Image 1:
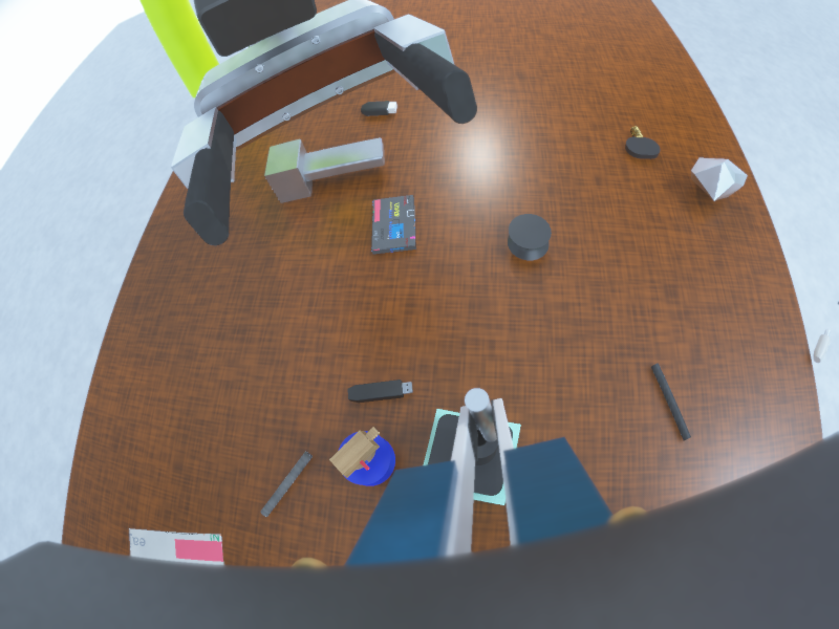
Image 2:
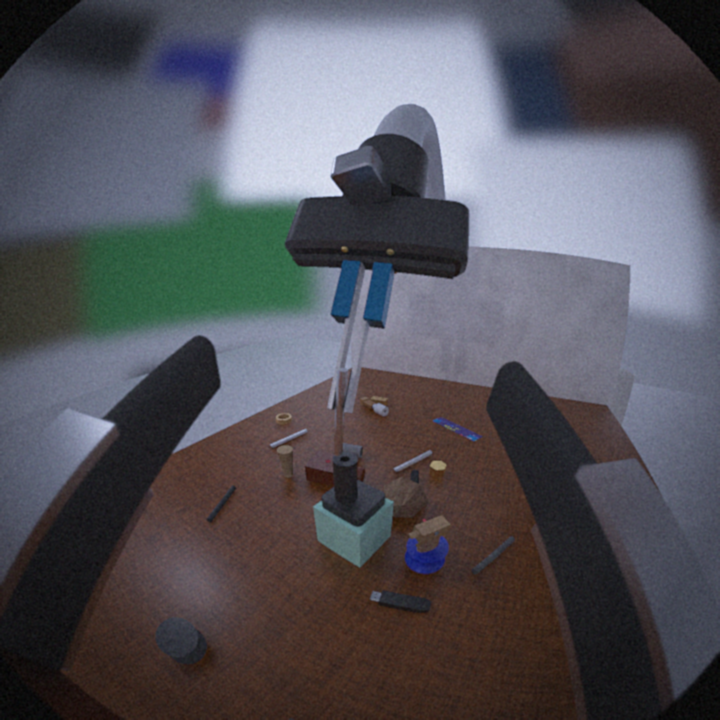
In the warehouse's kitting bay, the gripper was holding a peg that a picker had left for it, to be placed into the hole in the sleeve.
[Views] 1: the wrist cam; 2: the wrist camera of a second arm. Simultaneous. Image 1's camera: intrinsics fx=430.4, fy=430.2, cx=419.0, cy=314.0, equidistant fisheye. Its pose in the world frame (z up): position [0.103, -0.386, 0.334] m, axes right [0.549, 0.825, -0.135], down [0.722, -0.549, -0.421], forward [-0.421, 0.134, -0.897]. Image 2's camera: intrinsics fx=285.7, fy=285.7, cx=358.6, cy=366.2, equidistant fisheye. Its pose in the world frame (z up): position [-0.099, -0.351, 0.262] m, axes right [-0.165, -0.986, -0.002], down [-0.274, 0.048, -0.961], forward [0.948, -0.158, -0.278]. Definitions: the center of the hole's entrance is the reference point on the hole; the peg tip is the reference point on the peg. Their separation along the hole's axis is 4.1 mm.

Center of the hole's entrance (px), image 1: (479, 437)
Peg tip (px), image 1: (491, 434)
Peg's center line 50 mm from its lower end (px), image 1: (481, 411)
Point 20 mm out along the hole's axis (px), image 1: (478, 430)
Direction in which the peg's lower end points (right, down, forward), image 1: [0.22, 0.42, 0.88]
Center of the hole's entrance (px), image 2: (344, 458)
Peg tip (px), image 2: (337, 453)
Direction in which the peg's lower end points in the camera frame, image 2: [-0.08, 0.95, 0.31]
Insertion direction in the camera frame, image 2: [0.00, 0.96, 0.28]
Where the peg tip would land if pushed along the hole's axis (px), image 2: (338, 457)
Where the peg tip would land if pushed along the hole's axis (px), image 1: (490, 435)
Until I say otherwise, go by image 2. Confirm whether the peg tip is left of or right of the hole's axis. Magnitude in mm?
Left, 5 mm
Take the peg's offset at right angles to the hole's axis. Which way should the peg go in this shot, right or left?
It should go right.
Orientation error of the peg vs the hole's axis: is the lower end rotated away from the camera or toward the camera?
Away
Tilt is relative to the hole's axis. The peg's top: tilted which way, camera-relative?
Toward the camera.
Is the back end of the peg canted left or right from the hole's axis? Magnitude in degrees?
Right, 4.4 deg
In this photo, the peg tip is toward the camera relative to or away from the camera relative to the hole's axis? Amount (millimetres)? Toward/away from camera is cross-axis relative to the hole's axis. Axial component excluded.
Away, 2 mm
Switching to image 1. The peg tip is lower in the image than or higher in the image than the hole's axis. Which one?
Higher
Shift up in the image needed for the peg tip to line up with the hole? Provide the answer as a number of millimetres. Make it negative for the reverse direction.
-1
